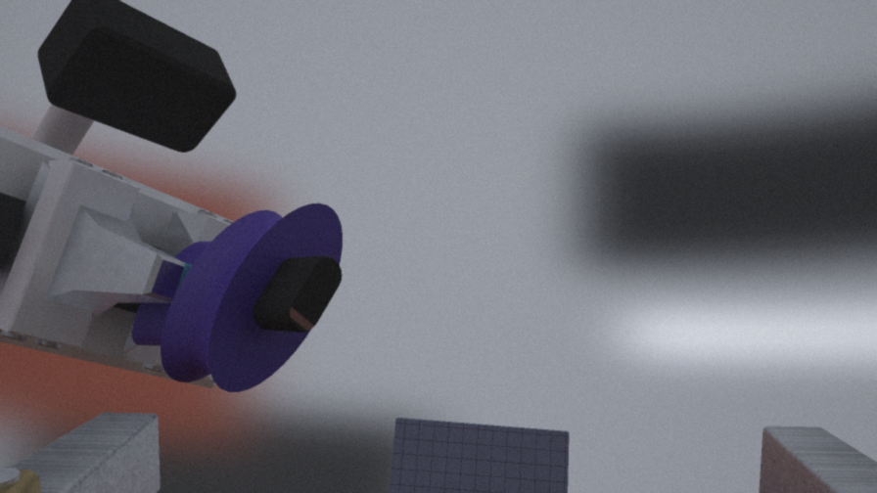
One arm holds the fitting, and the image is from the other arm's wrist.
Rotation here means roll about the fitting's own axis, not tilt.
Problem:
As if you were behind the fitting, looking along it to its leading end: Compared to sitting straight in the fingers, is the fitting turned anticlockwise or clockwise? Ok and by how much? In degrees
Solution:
19° anticlockwise
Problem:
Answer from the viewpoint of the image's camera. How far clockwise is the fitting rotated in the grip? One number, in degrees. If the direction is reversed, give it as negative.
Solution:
19
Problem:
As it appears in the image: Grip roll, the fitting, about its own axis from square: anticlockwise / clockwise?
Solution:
clockwise
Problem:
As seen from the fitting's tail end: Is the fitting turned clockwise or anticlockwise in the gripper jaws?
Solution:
anticlockwise
